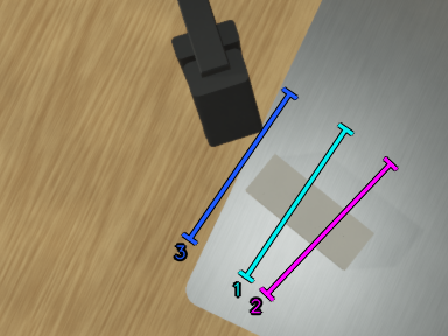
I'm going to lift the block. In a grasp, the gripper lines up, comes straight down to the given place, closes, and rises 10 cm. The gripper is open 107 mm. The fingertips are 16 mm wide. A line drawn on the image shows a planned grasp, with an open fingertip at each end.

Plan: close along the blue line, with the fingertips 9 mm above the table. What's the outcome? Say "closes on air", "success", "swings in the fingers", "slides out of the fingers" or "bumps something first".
closes on air
